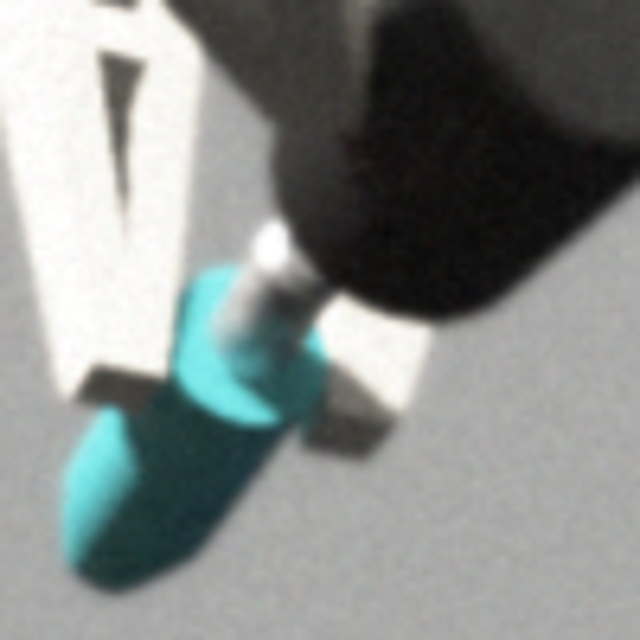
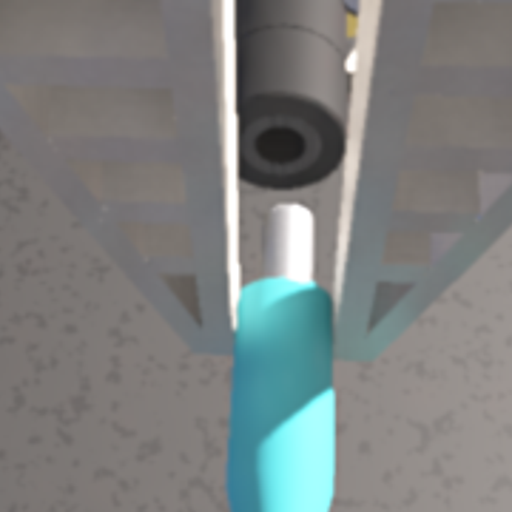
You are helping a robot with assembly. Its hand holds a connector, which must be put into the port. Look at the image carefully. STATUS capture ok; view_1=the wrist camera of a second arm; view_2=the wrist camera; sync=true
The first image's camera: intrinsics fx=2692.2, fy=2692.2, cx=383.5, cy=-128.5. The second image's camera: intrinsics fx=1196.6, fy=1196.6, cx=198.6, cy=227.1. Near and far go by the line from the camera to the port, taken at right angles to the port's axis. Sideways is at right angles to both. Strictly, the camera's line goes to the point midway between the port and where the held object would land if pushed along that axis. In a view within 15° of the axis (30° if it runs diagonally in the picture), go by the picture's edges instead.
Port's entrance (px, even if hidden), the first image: (408, 185)
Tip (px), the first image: (313, 248)
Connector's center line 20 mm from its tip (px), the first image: (199, 417)
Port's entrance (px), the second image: (280, 145)
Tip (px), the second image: (288, 214)
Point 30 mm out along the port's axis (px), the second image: (271, 352)
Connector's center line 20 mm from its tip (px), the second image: (282, 380)
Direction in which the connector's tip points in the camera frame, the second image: [0.07, -0.84, 0.53]
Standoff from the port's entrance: 11.6 mm
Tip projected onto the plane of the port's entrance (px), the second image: (290, 141)
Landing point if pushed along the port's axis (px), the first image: (388, 169)
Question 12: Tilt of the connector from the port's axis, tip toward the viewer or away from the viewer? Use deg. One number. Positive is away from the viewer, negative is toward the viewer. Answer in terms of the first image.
8.4
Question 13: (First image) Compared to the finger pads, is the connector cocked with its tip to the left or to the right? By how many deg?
0.0 degrees
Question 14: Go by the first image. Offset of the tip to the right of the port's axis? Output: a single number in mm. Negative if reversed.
-1.3
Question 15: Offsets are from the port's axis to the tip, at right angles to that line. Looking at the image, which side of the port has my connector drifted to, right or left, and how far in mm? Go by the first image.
Left, 1.3 mm
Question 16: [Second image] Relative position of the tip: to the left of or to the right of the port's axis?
Right
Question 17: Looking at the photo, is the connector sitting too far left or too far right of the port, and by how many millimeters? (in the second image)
Too far right, 1.2 mm
